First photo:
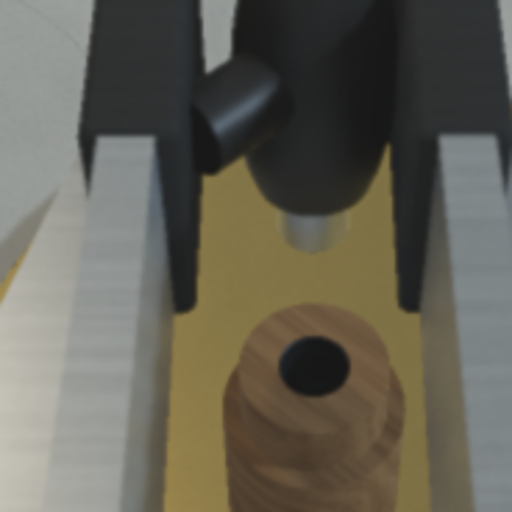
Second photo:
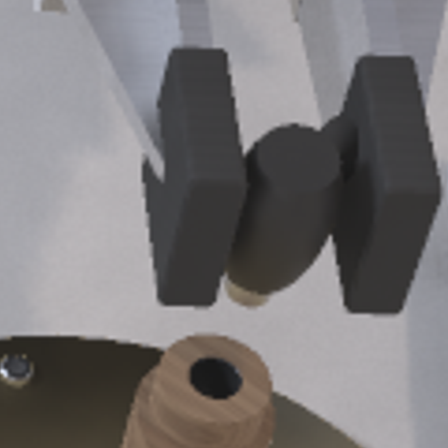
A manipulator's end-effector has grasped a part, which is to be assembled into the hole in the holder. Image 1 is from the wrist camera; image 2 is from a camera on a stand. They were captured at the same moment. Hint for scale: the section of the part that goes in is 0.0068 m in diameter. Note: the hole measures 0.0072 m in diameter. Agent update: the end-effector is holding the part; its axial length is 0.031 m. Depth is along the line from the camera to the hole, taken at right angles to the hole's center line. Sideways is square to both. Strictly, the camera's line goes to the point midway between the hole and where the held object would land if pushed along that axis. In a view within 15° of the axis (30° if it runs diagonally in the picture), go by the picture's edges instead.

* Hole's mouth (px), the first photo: [314, 366]
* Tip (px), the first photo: [312, 228]
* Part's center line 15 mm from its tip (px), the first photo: [313, 106]
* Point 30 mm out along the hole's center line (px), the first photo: [316, 182]
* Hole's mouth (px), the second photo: [215, 378]
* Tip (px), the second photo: [248, 287]
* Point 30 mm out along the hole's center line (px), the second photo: [257, 240]
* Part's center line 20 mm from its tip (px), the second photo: [280, 204]
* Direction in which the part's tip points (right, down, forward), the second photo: [-0.03, 0.54, 0.84]
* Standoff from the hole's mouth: 2.17 cm
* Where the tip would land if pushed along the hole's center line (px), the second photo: [218, 385]
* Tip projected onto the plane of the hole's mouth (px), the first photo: [311, 355]
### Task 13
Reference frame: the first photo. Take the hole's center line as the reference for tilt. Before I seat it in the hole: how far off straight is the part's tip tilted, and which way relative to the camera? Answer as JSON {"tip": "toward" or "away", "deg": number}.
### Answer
{"tip": "toward", "deg": 7.1}
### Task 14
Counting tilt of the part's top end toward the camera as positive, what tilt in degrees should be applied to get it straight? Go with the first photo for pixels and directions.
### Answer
7.1°
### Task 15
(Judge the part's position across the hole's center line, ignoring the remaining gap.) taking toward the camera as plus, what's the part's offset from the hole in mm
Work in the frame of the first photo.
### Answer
-1.3 mm
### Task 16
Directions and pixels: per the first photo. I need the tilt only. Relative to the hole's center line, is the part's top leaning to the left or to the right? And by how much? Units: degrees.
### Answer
0.2° left
